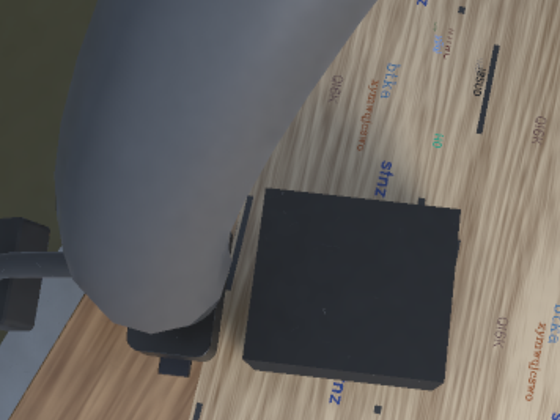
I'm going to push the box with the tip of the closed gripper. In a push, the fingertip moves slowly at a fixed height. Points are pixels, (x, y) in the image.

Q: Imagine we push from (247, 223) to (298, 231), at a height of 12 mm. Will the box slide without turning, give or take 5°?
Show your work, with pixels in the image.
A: In the image, it goes mostly right.
The center of mass is at (352, 293). Projected to the push's height, it's at (352, 300).
The push's line passes above the center of mass.
Pushing right, above the center of mass, turns it clockwise.
Answer: No.
